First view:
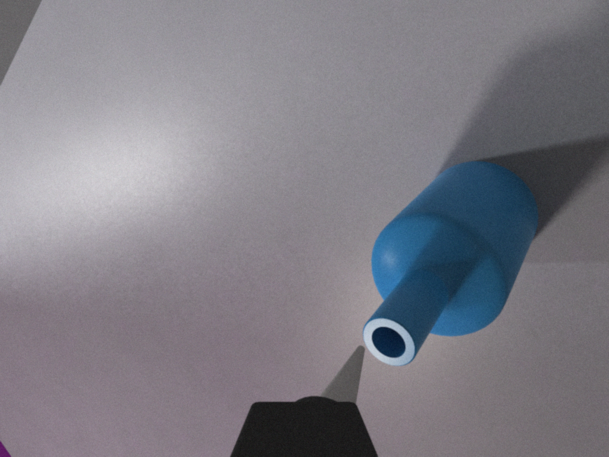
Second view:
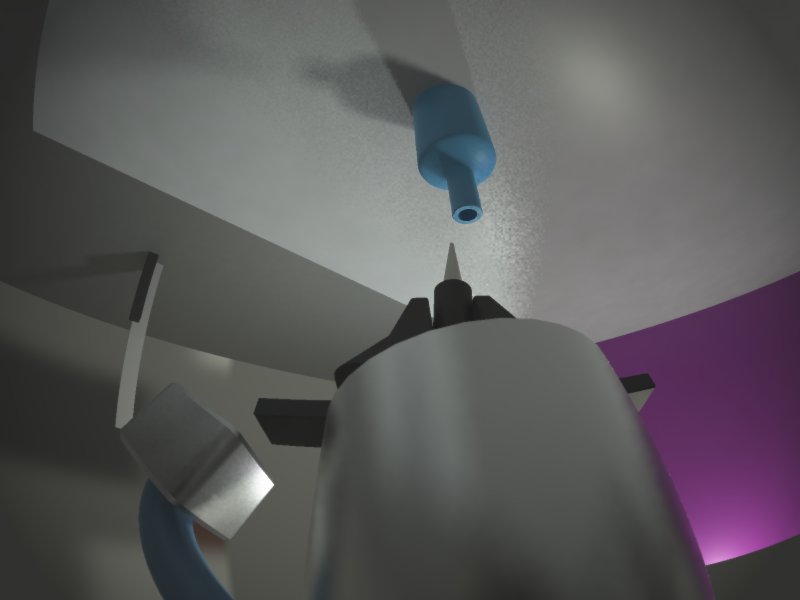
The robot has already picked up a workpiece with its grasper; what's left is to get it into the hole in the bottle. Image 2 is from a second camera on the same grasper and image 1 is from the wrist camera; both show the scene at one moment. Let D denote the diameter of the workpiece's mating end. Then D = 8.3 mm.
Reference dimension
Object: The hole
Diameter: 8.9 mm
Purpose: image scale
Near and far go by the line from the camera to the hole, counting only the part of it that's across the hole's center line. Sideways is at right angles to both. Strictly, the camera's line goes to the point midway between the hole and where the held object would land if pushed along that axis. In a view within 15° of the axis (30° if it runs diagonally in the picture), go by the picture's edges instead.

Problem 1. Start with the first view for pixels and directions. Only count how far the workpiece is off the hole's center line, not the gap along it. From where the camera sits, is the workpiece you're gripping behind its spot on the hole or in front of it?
In front
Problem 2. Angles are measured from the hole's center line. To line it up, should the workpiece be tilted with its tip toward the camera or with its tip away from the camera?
Tilt it 10° with its tip toward the camera.
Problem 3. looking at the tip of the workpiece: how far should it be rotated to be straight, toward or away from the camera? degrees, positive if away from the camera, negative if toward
-10°
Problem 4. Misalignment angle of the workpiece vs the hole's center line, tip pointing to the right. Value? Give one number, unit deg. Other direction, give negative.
-8
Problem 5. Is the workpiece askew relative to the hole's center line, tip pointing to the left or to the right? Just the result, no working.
left
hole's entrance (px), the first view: (388, 342)
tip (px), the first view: (361, 348)
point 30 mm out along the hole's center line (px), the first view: (328, 428)
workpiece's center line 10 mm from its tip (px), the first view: (348, 377)
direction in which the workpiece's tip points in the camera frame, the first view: [0.34, -0.33, 0.88]
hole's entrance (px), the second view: (467, 215)
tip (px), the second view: (451, 243)
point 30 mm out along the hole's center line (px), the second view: (477, 273)
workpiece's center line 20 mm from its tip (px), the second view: (452, 280)
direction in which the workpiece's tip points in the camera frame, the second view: [0.08, -0.81, 0.58]
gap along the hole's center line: 15 mm
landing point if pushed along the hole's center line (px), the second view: (447, 215)
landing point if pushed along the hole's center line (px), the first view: (389, 311)
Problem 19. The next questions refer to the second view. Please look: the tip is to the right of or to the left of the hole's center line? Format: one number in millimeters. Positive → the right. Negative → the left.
-9
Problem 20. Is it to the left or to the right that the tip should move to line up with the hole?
right
